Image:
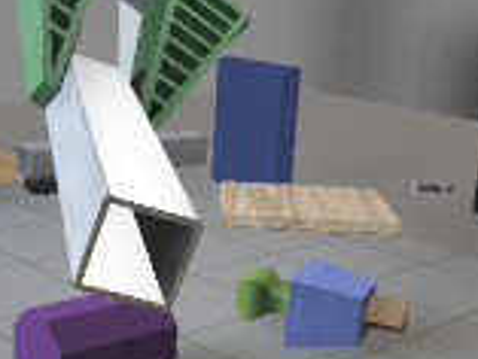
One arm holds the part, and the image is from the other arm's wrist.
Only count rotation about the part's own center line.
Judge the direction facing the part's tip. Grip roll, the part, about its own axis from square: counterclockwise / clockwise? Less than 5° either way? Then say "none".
Counterclockwise
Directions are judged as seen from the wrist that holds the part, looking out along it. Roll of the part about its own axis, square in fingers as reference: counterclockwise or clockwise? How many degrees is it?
16° clockwise
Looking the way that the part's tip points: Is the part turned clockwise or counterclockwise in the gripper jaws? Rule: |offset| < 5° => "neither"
Clockwise
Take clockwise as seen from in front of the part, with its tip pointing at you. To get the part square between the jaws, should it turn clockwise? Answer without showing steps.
Yes
